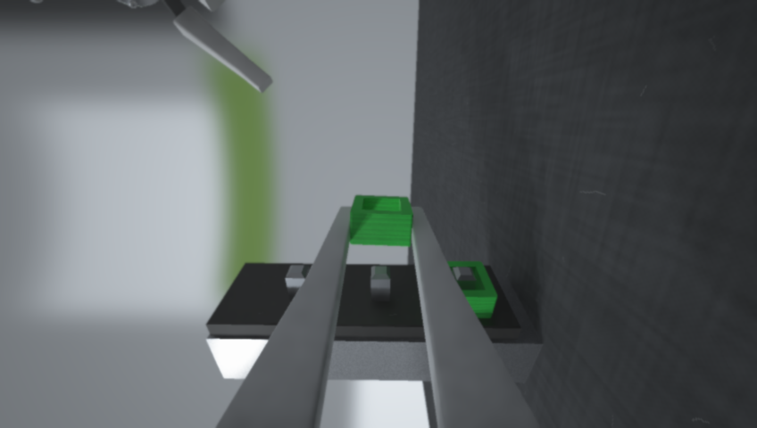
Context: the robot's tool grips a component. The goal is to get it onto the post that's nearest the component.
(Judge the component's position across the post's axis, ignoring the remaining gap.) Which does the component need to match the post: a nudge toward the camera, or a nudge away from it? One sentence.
It needs a nudge toward the camera.

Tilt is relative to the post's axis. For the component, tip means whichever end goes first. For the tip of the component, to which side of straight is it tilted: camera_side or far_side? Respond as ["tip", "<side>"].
["tip", "camera_side"]

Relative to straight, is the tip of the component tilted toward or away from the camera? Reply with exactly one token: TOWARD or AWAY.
TOWARD

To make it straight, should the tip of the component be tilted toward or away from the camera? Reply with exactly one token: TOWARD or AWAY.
AWAY
